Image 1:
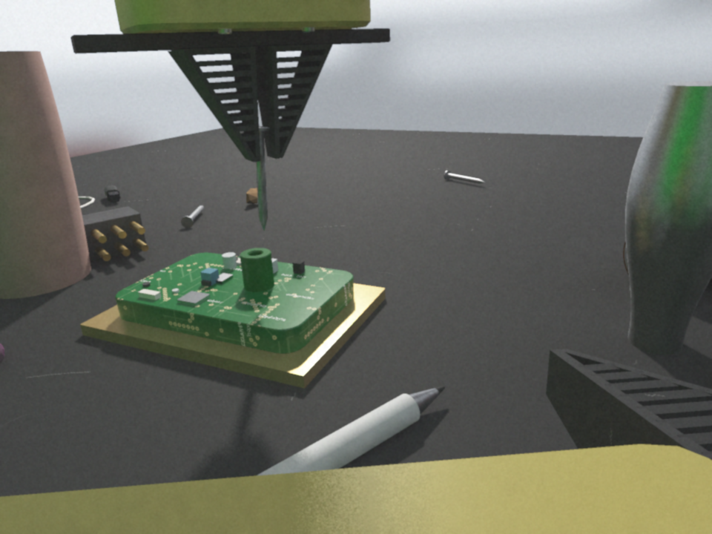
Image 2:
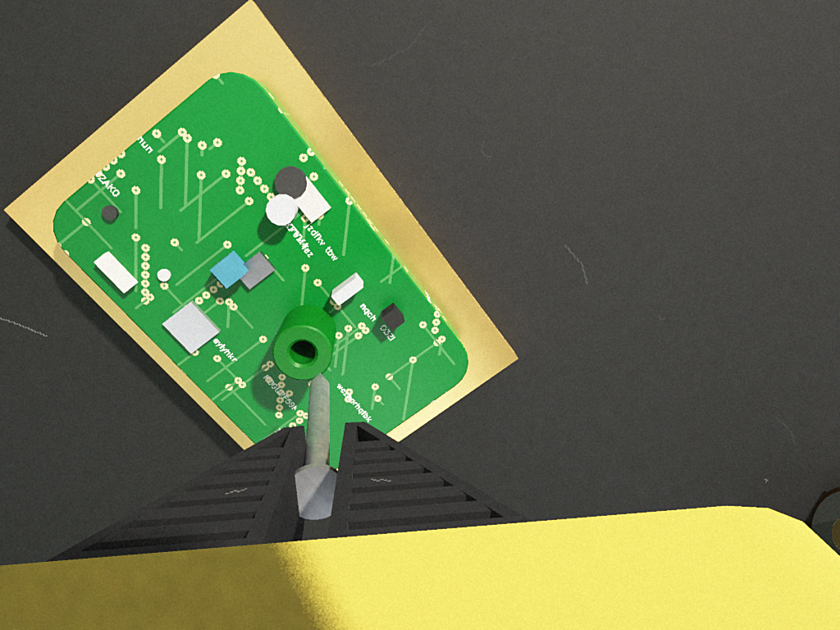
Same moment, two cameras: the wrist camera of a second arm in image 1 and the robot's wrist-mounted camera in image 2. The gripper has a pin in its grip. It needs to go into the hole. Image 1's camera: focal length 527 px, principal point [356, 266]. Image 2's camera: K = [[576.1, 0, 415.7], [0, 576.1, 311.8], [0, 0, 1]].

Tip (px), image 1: [263, 230]
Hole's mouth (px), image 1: [255, 252]
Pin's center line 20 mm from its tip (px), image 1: [261, 187]
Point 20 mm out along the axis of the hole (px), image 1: [250, 211]
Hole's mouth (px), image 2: [302, 353]
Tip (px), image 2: [319, 374]
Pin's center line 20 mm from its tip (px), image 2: [318, 414]
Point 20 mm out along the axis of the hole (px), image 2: [291, 389]
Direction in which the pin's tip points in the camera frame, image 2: [-0.14, -0.29, 0.95]
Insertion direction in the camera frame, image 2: [-0.07, -0.32, 0.95]
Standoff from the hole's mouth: 10.3 mm
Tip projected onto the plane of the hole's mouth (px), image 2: [323, 357]
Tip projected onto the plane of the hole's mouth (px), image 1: [266, 251]
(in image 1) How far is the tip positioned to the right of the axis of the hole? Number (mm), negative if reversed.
5.1
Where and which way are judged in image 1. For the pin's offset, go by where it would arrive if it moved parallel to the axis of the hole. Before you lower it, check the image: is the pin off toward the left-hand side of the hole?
No
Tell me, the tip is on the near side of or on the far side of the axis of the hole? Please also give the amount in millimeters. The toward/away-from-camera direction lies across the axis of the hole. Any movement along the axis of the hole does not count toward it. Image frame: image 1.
0.5 mm to the far side
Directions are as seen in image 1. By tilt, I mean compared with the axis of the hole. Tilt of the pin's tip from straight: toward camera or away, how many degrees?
Toward, 2°
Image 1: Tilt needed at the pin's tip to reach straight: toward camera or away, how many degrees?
Away, 2°
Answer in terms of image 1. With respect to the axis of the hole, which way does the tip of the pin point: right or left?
Left
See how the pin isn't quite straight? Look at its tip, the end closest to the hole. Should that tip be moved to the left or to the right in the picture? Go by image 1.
Right
